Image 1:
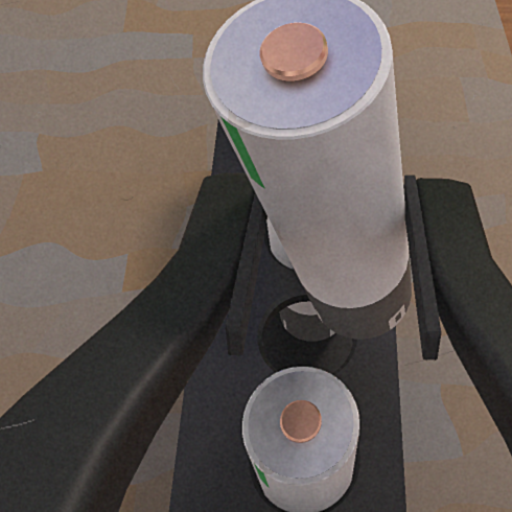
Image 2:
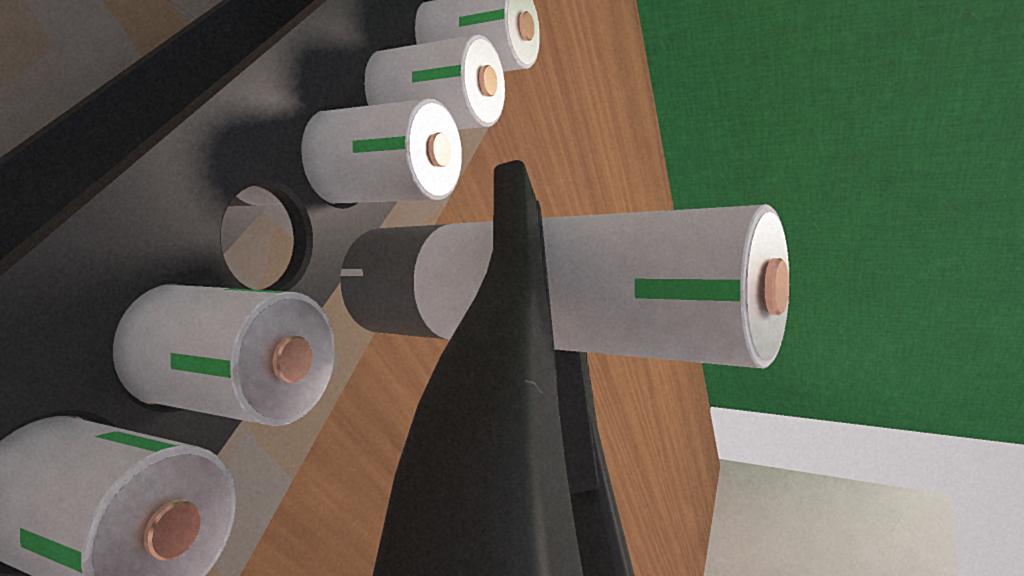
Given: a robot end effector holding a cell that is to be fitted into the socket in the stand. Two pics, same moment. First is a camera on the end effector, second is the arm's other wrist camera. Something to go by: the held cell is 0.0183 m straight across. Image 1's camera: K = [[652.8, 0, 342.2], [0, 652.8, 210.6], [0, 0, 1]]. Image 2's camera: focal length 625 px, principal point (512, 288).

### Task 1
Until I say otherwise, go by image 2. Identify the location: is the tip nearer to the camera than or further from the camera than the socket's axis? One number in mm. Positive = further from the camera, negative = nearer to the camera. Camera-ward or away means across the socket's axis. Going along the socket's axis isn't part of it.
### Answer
+7.6

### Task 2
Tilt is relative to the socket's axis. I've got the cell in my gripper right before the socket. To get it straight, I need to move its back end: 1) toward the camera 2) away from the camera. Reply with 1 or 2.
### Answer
2

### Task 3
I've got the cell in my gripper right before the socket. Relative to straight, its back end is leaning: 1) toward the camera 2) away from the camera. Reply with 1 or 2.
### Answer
1

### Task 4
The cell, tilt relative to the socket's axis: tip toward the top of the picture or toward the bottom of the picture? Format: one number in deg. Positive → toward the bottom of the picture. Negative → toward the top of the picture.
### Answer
+1.5

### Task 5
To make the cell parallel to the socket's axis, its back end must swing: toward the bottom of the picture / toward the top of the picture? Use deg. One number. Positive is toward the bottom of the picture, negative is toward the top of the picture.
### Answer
+1.5

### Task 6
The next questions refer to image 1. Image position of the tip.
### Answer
(361, 290)

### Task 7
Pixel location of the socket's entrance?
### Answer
(307, 334)

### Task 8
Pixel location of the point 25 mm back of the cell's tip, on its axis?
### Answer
(345, 233)

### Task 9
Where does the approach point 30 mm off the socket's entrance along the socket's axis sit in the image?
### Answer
(303, 263)

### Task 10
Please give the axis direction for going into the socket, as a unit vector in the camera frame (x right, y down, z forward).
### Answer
[-0.02, 0.55, 0.83]

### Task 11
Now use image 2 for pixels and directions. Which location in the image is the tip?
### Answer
(382, 280)

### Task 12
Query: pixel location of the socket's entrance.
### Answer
(270, 238)

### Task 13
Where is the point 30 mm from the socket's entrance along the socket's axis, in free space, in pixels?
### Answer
(407, 239)

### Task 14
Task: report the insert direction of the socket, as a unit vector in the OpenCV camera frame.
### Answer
[-0.89, -0.04, 0.45]

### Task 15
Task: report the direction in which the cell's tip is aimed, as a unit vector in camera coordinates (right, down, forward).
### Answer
[-0.79, -0.02, 0.61]

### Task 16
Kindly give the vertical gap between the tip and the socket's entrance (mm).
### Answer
19.0

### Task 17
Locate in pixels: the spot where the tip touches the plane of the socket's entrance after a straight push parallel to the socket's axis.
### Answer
(302, 277)

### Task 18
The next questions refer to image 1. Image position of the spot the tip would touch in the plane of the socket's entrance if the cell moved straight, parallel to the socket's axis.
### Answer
(357, 331)
